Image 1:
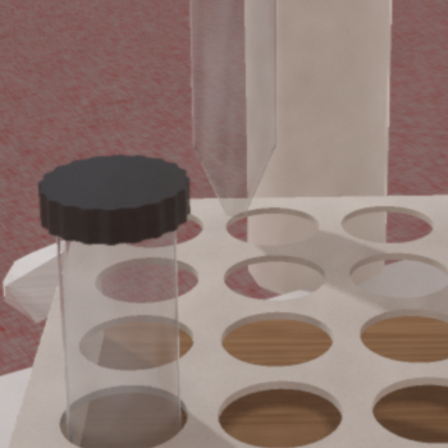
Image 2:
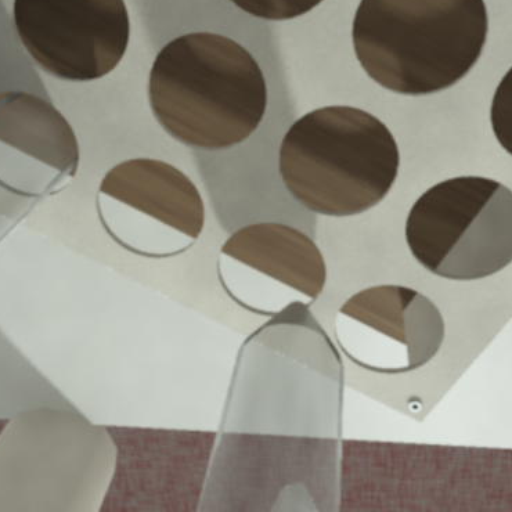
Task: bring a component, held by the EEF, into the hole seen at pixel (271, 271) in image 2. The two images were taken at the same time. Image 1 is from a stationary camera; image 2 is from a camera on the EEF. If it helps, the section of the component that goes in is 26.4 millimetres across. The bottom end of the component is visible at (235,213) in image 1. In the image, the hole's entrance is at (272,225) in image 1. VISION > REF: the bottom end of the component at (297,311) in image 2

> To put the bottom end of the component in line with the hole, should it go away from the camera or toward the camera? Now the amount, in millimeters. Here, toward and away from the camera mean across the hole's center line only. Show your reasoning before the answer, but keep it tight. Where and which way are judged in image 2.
Image 2: tip at (297,311), hole at (271,271)
Image 1: tip at (235,213), hole at (272,225)
Let g be the gap along the axis, d the offset away from image 2's camera, and s the offset to the right in image 2
s ≈ 9.0 mm
In image 2 it looks 9.0 mm out along the axis: 0.54 g + 0.84 d - 0.04 s = 9.0
In image 1 it looks 4.2 mm out along the axis: 0.92 g + 0.38 d - 0.14 s = 4.2
Solving: g = 1.8 mm, d = 10.0 mm
Answer: Toward, 10.0 mm
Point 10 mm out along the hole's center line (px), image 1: (272,196)
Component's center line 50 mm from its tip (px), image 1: (234,64)
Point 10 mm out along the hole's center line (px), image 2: (266,291)
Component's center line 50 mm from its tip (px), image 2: (277,452)
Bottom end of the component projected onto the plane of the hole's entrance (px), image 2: (298,307)
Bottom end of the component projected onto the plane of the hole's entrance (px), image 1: (235,218)
